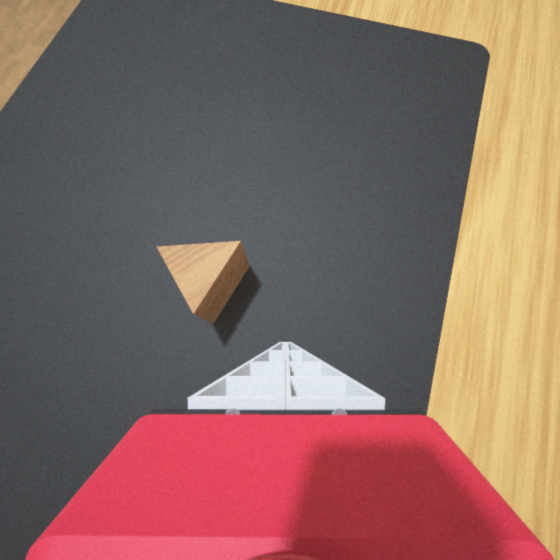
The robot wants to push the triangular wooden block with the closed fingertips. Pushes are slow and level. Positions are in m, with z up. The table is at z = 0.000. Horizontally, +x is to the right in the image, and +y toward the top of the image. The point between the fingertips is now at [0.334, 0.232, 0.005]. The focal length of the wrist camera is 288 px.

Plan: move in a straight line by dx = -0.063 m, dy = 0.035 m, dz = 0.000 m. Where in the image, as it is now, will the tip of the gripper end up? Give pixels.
[185, 298]

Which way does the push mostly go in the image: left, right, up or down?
left

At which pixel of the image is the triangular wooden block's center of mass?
[207, 277]

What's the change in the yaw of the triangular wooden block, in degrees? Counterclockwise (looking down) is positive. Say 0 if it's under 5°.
-63
